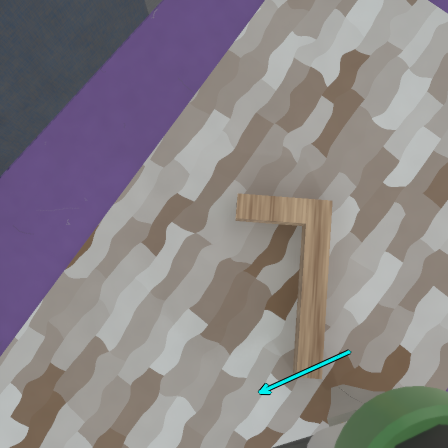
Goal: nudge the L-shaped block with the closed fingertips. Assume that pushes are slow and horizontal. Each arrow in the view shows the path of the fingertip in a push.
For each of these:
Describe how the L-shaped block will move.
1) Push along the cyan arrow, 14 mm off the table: It slides, and turns clockwise by about 20° (seen from above).
